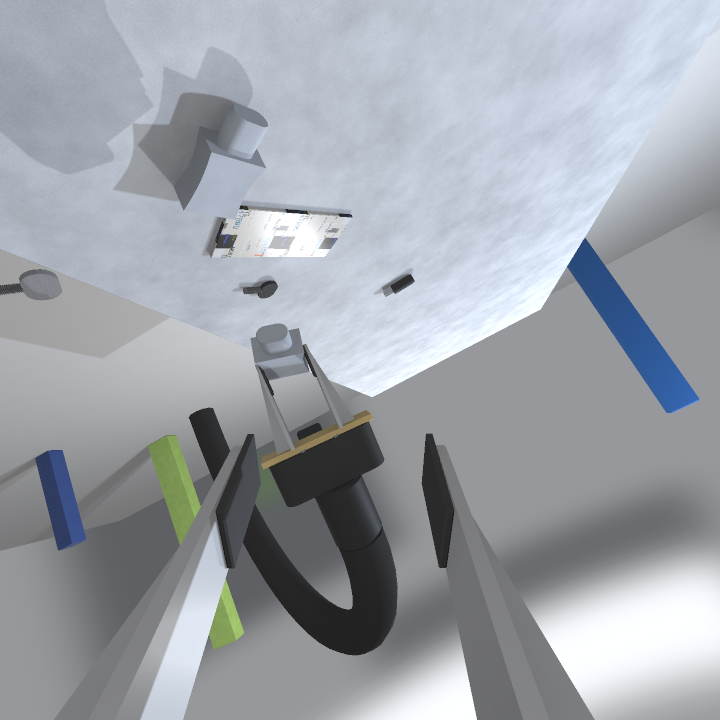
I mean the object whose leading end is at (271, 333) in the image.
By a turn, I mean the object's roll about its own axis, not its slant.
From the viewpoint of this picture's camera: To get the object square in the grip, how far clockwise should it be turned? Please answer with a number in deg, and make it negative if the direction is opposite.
-12
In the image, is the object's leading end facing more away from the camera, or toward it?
toward
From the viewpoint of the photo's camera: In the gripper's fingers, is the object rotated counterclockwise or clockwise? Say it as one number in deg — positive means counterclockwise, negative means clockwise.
-12
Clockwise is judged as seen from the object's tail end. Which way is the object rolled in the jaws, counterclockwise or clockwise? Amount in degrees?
counterclockwise, 12 deg
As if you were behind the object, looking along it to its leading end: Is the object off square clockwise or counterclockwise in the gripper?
counterclockwise
